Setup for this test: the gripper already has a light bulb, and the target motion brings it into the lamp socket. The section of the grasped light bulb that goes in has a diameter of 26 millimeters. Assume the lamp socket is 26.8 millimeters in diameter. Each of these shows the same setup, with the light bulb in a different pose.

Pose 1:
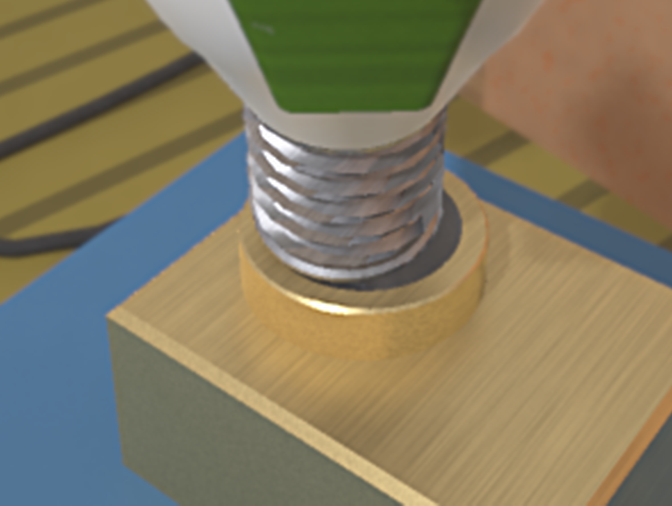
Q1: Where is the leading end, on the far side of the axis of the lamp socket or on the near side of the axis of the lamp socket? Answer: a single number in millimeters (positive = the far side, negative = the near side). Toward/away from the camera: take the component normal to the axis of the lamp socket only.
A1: -0.3

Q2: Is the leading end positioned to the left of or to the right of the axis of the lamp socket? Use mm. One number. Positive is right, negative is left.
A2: -2.4

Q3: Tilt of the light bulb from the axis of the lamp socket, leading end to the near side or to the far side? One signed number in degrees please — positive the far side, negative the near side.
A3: 11

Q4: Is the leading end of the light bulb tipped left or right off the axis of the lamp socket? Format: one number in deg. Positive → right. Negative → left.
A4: 0

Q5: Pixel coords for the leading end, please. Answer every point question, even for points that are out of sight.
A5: [345, 208]

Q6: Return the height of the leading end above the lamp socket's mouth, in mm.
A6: 2.6 mm

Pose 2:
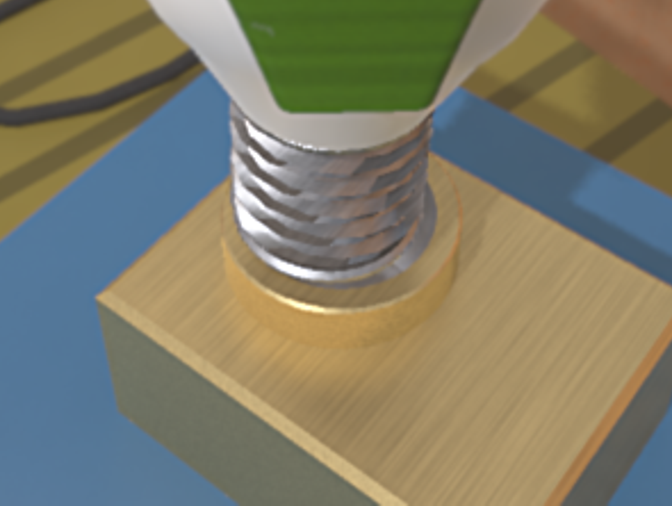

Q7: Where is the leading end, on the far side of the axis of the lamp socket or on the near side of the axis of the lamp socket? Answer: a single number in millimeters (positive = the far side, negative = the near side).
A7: -5.0

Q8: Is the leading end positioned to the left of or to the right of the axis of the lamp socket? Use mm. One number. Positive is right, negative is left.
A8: -2.1

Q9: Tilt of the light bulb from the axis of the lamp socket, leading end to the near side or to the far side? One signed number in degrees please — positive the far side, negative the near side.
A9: 0

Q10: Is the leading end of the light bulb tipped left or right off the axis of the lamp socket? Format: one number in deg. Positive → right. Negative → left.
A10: -3

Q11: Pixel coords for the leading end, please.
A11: [326, 209]

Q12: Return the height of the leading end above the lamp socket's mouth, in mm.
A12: 6.0 mm

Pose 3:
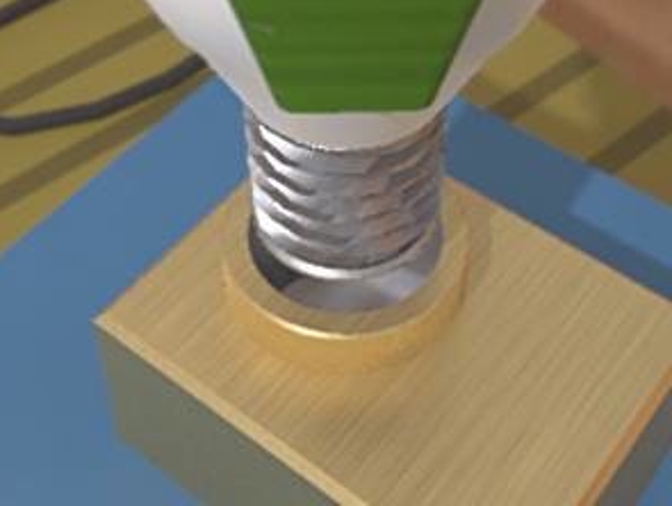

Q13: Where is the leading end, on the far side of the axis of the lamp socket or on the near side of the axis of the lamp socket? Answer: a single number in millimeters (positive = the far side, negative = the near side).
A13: 0.3

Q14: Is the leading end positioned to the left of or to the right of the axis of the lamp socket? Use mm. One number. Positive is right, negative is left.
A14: 0.0

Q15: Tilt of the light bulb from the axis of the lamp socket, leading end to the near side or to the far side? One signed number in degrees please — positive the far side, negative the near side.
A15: 0

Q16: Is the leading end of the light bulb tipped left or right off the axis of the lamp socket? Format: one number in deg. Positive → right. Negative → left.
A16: 0

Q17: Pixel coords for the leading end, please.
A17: [345, 208]

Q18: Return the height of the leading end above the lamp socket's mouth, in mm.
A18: 4.3 mm

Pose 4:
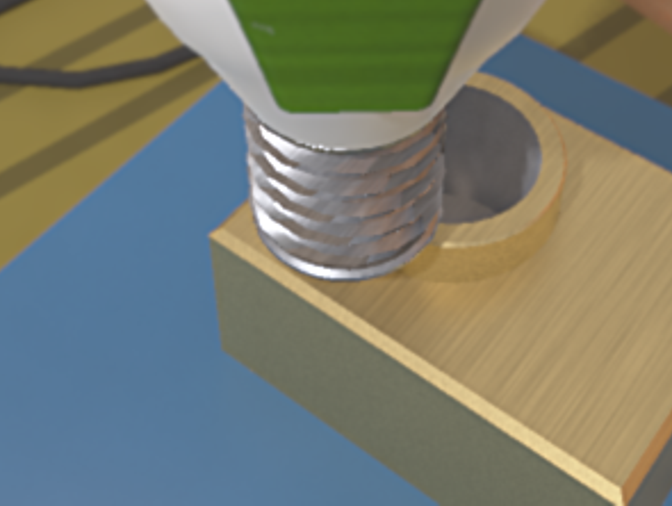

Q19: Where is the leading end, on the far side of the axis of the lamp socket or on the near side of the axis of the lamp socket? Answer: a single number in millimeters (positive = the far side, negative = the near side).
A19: -14.2

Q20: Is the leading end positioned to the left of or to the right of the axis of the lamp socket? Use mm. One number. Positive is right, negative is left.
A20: -13.9

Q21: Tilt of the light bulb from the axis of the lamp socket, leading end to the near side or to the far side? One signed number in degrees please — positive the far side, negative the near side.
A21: -1

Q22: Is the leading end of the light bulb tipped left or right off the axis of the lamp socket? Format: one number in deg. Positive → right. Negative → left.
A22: 0

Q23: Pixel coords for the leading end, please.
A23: [345, 208]

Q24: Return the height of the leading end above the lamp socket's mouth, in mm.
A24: 3.4 mm

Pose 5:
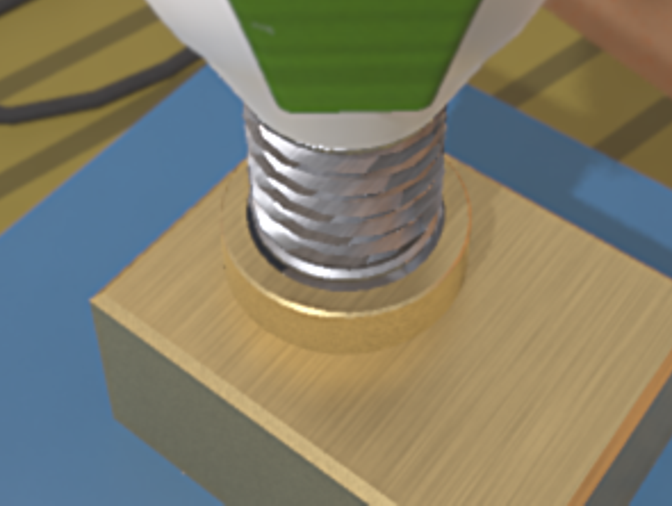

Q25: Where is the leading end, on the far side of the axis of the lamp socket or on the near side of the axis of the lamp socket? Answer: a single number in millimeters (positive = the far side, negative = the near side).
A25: 0.0

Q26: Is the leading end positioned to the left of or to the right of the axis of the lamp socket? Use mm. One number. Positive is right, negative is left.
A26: 0.0

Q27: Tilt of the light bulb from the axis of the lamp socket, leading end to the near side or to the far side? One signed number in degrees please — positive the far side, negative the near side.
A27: 0

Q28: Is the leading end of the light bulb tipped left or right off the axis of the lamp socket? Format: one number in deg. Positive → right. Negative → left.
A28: 0

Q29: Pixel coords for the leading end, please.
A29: [345, 208]

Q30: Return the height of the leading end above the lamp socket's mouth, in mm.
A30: 0.2 mm

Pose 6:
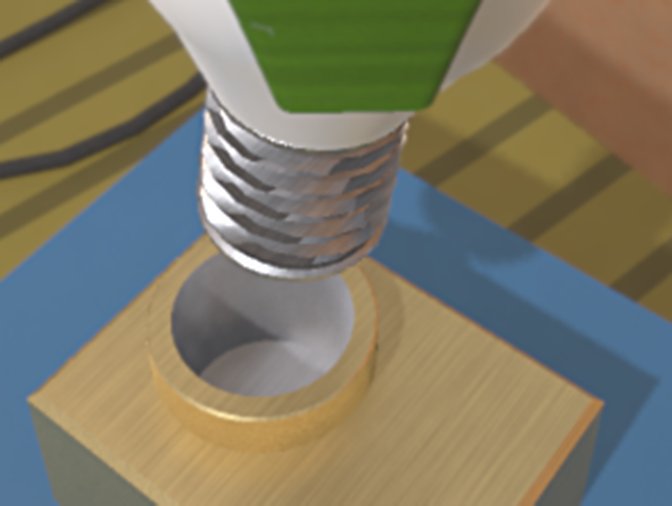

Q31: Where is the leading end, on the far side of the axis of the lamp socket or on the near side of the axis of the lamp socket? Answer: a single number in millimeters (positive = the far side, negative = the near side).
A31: -0.8

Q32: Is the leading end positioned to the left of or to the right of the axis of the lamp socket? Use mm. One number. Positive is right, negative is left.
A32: 4.7

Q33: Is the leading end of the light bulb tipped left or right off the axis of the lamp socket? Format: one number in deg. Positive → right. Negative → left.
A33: -8

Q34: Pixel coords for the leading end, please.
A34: [290, 207]

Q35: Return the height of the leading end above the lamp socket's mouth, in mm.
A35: 24.6 mm

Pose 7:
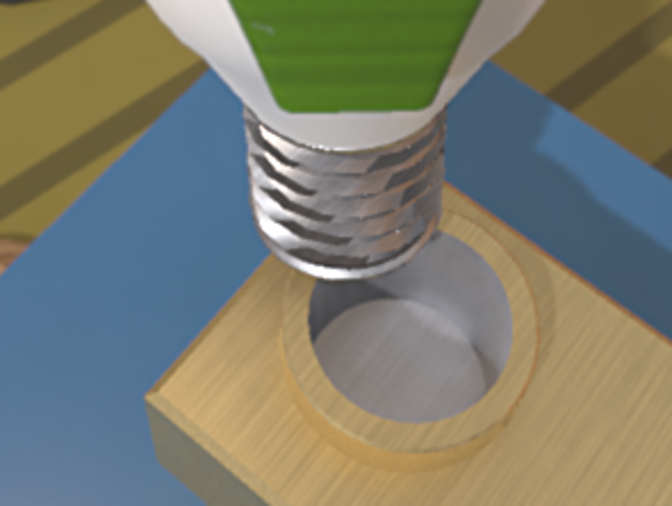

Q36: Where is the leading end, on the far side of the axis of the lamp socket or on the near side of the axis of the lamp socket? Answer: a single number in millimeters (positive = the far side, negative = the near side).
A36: 12.4

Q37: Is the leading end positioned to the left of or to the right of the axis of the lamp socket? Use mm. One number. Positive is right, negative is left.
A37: -11.0

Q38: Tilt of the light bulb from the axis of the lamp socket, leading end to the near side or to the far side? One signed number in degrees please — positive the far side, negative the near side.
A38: -13

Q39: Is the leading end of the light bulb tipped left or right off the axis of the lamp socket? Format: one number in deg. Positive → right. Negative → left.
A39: 5

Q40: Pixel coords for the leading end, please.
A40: [345, 208]

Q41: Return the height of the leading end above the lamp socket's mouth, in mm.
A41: 3.0 mm
